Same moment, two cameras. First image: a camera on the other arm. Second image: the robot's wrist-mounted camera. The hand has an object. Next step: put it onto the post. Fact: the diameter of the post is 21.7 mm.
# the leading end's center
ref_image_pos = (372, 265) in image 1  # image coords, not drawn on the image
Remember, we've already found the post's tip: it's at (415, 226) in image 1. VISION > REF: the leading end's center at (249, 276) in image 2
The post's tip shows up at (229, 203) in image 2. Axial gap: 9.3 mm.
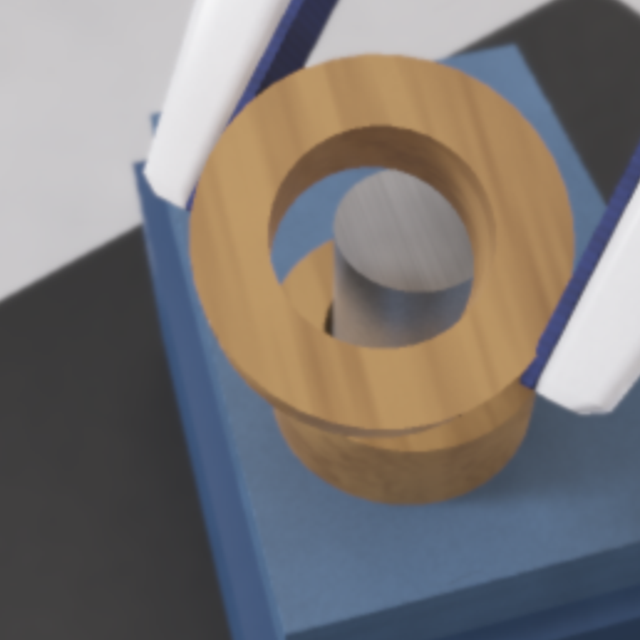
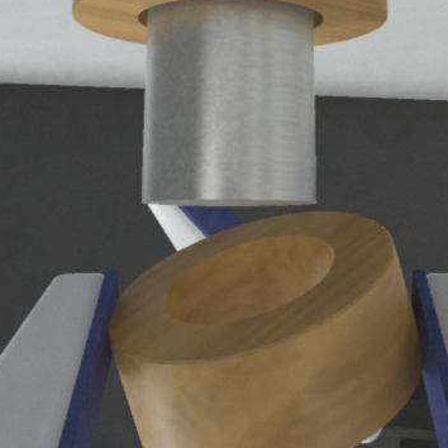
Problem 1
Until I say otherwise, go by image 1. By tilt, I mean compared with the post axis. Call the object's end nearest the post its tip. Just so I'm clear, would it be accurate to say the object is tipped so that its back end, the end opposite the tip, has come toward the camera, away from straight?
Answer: Yes
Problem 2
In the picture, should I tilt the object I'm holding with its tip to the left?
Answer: No
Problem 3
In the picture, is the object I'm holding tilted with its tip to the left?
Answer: Yes
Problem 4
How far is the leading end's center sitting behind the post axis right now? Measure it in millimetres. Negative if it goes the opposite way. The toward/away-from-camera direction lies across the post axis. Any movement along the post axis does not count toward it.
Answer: -14
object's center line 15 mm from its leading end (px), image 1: (381, 237)
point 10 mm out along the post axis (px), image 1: (420, 175)
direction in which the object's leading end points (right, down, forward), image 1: [-0.02, 0.21, 0.98]
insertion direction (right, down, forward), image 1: [0.01, 0.63, 0.77]
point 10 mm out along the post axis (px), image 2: (228, 287)
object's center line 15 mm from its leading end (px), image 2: (278, 374)
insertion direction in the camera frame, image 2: [0.00, -0.97, 0.26]
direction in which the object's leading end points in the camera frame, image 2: [-0.27, -0.95, -0.12]
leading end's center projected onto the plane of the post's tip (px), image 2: (249, 207)
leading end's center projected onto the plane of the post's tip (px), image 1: (369, 311)
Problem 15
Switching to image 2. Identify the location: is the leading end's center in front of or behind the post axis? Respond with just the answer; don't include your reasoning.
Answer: behind
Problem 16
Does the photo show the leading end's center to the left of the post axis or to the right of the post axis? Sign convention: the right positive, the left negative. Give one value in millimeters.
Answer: 3
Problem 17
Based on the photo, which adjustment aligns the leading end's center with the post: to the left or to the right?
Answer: left
